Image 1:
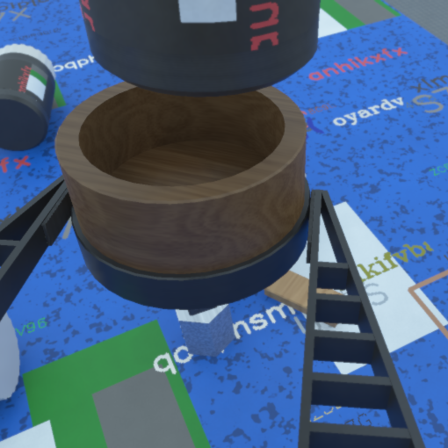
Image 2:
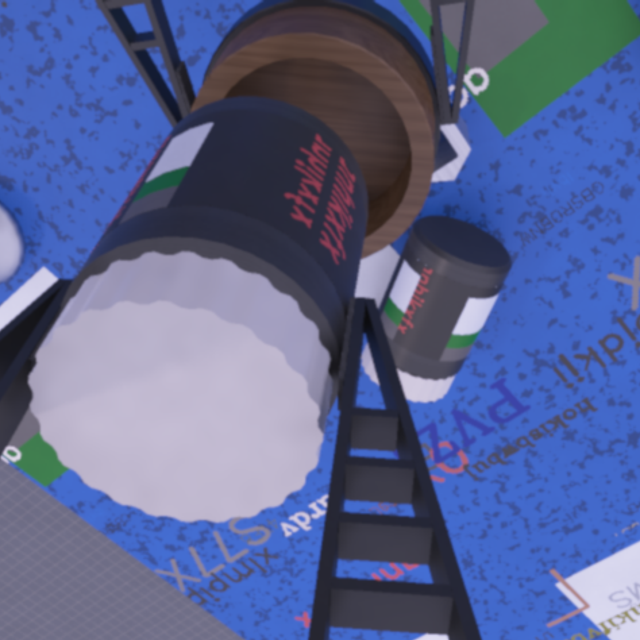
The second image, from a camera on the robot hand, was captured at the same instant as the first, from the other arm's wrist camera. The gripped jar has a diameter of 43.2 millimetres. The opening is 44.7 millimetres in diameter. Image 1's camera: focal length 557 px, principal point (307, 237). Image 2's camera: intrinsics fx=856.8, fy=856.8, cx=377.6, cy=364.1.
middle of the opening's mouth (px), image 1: (184, 125)
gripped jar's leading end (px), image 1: (207, 48)
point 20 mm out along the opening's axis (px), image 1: (172, 36)
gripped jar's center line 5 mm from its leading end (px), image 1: (205, 22)
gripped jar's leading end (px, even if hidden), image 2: (262, 197)
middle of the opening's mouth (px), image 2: (310, 160)
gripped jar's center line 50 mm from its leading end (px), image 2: (206, 345)
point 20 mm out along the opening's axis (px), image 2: (298, 203)
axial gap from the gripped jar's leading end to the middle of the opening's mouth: 18.7 mm
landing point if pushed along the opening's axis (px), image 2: (276, 158)
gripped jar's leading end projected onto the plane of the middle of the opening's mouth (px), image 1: (215, 130)
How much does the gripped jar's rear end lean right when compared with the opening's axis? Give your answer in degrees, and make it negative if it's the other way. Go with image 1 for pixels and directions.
0.9
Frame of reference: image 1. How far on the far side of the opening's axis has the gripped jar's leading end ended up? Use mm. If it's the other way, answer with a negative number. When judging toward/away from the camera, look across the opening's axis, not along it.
-3.3
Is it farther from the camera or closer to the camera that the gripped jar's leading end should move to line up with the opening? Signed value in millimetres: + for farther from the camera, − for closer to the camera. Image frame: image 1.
3.3
